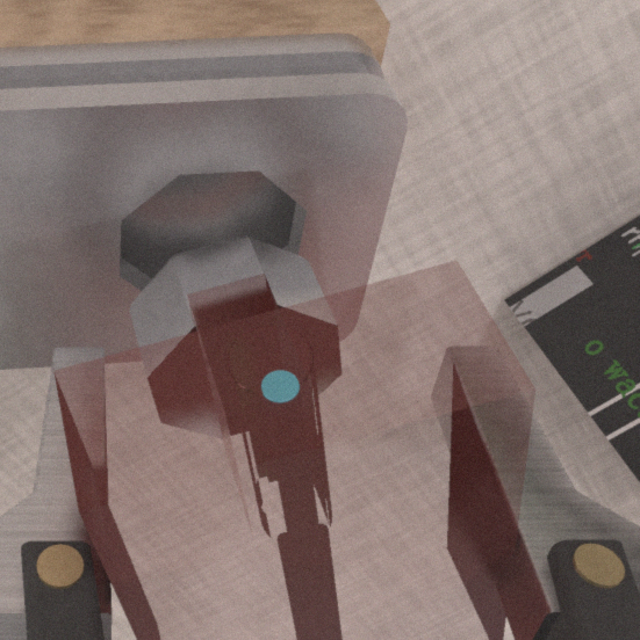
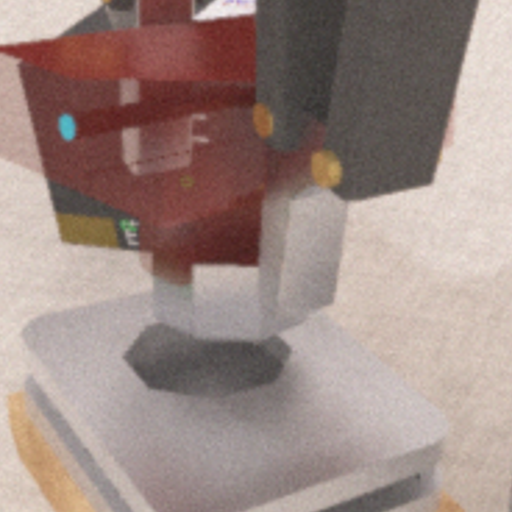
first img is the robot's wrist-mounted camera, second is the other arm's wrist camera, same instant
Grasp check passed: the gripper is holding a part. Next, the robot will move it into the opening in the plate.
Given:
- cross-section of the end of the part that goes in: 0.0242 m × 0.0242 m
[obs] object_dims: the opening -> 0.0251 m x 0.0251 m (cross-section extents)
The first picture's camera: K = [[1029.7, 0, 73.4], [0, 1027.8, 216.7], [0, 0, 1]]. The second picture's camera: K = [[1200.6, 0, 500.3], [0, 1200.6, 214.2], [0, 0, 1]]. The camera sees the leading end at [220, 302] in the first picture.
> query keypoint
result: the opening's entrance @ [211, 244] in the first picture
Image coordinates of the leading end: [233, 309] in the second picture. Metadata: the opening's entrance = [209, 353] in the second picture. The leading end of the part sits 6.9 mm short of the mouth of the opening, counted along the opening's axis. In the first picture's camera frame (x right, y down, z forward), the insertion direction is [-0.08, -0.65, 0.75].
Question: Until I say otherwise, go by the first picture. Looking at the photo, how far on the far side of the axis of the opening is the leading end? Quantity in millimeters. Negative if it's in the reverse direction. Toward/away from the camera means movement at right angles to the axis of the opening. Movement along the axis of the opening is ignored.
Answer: 4

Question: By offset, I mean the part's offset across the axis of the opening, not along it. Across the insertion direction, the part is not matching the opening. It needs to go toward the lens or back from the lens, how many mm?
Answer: Toward the lens, 4 mm.

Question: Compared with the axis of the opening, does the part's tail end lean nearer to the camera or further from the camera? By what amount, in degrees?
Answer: Further, 2 deg

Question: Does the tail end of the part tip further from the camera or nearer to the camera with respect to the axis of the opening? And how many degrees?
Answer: Further, 2 deg

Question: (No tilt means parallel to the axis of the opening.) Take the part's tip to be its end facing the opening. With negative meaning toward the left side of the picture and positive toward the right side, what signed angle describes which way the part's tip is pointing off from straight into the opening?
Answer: -4°

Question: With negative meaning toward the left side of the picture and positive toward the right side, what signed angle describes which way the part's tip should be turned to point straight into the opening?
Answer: +4°
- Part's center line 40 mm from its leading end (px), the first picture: [316, 574]
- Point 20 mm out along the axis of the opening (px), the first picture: [239, 354]
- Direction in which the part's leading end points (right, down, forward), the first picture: [-0.15, -0.67, 0.73]
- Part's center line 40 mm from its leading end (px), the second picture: [235, 69]
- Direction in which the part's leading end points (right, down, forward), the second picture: [-0.08, 0.94, 0.34]
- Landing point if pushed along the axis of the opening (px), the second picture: [232, 345]
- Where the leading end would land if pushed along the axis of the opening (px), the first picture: [211, 267]
